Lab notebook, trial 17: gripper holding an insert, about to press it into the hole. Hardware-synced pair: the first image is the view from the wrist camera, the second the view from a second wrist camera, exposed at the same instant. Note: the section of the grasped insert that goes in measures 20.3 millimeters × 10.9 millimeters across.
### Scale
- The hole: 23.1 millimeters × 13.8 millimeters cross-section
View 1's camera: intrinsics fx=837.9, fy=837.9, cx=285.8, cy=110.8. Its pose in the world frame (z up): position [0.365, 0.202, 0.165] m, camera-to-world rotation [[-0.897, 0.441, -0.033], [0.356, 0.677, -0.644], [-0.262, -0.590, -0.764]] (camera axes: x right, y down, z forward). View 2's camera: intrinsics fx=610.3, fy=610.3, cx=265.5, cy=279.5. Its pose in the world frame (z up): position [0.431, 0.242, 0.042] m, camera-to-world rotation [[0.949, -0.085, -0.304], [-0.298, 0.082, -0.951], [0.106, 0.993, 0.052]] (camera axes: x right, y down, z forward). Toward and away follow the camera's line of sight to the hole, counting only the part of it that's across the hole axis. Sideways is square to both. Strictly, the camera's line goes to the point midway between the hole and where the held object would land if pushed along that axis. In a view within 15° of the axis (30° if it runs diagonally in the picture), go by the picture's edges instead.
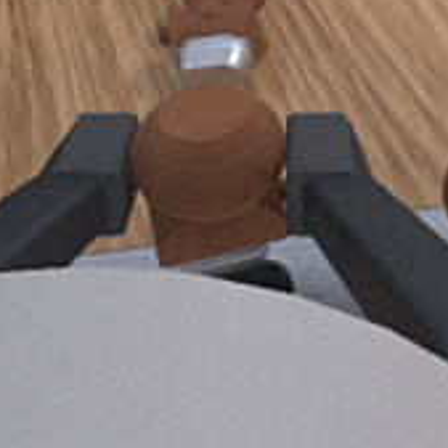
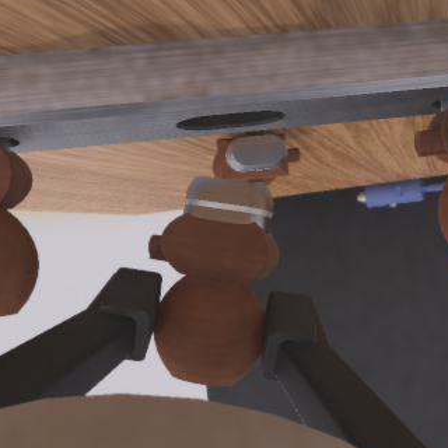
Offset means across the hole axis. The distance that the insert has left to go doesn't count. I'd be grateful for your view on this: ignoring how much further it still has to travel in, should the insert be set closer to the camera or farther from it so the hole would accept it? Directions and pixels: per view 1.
closer
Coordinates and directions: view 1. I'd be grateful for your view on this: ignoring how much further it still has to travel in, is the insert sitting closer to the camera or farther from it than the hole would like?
farther
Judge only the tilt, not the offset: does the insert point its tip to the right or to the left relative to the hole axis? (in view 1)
Left
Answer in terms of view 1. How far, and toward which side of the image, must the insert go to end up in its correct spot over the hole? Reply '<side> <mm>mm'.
left 2.5mm
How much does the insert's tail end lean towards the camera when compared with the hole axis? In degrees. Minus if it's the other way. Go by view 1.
9
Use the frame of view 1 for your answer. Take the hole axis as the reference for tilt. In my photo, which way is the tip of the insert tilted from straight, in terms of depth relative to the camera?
Away from the camera
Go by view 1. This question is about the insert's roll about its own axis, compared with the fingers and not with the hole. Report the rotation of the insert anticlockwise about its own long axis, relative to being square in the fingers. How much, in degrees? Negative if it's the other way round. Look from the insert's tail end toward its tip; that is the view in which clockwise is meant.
15
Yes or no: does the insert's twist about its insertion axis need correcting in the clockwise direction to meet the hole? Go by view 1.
Yes
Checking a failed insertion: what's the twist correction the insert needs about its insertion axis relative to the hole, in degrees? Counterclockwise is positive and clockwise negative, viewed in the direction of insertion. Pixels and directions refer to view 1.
-15°
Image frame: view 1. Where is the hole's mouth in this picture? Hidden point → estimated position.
[237, 294]
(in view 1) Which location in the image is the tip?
[222, 252]
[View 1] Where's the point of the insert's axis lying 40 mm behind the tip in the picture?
[206, 133]
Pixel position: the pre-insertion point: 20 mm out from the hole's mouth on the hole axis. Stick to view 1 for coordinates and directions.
[204, 249]
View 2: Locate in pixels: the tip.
[232, 182]
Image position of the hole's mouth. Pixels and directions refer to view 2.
[230, 121]
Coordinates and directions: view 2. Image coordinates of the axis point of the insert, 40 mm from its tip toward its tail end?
[205, 355]
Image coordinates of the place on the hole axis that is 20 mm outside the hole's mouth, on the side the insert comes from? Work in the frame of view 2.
[240, 210]
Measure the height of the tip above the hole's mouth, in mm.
13.3 mm
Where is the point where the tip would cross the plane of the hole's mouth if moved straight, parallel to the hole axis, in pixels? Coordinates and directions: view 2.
[225, 124]
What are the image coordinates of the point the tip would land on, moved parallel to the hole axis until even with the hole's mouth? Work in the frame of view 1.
[242, 281]
